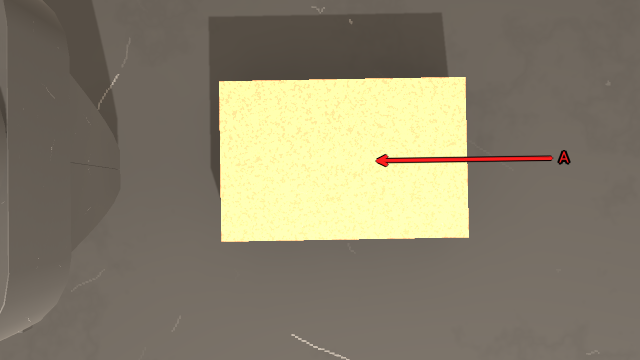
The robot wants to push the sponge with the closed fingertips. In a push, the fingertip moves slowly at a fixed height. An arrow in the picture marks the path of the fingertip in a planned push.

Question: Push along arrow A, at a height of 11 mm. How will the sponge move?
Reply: It slides along with almost no turn.
